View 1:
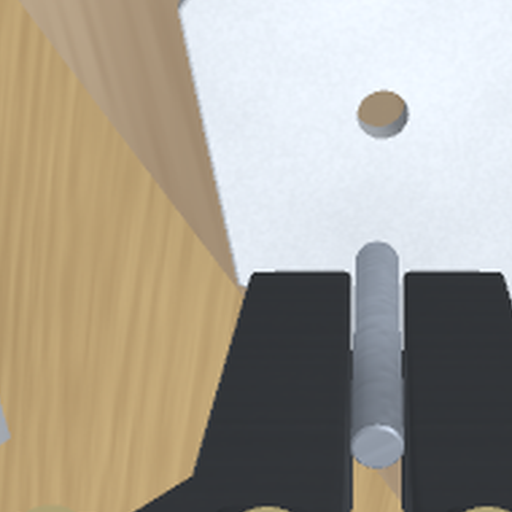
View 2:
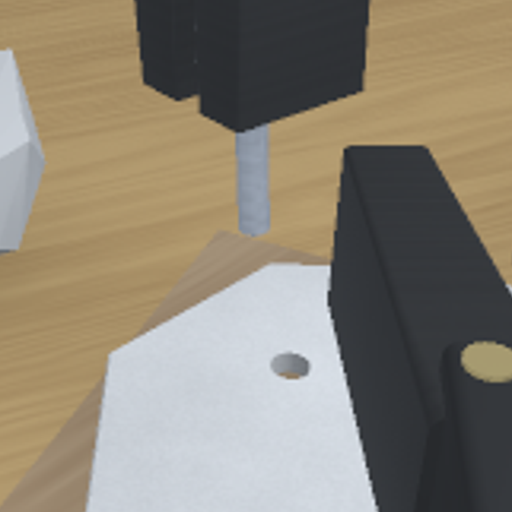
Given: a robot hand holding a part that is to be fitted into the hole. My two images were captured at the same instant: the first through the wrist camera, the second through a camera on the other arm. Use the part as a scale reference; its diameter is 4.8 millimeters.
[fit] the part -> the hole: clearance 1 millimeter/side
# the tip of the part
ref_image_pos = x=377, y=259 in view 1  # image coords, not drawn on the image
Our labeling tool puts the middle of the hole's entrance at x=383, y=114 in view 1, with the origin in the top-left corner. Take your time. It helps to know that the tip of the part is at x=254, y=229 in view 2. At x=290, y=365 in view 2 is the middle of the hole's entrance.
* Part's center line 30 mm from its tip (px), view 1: x=377, y=406
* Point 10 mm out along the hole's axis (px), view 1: x=392, y=144
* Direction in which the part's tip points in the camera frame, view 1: [0.00, -0.53, 0.85]
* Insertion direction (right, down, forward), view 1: [-0.11, -0.53, 0.84]
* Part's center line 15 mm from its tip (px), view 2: x=252, y=141
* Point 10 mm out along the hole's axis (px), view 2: x=294, y=319
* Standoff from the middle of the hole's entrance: 28.3 mm
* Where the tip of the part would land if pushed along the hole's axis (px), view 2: x=246, y=366
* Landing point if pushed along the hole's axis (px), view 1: x=353, y=161
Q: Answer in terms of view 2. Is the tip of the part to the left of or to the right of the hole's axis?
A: Left
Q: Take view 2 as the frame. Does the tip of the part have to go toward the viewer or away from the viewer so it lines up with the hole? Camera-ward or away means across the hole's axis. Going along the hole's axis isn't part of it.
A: Away
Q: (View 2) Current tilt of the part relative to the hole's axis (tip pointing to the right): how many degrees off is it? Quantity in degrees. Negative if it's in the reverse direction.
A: 4
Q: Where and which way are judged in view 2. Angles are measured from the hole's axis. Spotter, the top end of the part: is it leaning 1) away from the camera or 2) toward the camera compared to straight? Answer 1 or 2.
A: 1
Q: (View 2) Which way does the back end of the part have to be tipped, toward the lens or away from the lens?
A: Toward the lens
